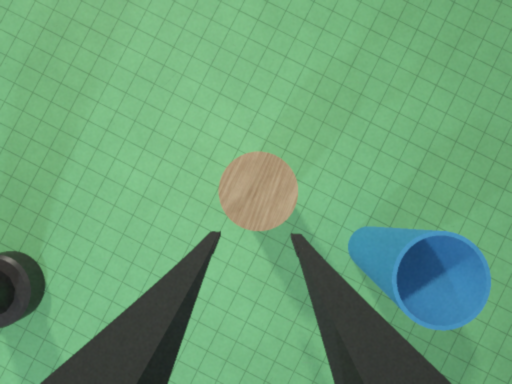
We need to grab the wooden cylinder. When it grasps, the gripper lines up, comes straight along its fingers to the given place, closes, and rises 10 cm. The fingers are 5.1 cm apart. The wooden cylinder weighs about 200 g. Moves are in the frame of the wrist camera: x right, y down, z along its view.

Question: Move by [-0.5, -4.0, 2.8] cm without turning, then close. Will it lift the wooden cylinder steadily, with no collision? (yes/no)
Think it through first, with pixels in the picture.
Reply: Open fingertips: [220, 180] and [279, 181]
Their height above the table: 8.9 cm
Way in: a finger hits the wooden cylinder at [281, 187].
Answer: no
